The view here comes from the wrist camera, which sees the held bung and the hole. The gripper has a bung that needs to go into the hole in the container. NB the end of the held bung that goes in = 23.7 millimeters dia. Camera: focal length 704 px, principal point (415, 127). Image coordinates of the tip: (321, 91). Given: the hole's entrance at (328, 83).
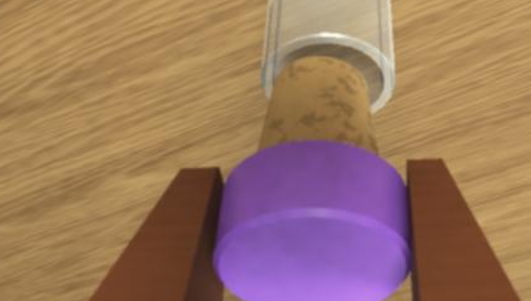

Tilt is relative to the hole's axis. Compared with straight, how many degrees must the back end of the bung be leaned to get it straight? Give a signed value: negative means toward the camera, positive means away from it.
+3.7°
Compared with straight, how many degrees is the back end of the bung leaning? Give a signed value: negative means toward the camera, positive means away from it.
-3.7°
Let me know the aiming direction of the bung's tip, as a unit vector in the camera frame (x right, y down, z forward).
[-0.06, -0.74, 0.67]
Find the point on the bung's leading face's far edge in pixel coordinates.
(320, 123)
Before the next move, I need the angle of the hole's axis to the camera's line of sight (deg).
47.6
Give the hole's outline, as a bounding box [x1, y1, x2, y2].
[272, 43, 384, 118]
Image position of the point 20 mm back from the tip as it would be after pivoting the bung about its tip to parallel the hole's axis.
(318, 169)
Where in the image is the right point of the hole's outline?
(384, 85)
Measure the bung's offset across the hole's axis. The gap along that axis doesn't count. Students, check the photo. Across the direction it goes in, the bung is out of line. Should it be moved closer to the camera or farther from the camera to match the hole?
Farther
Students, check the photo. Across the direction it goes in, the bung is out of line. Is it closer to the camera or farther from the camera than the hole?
Closer
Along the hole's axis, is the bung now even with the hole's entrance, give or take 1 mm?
No
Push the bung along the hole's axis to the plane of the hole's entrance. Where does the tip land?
(321, 76)
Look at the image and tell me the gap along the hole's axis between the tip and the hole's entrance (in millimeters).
4
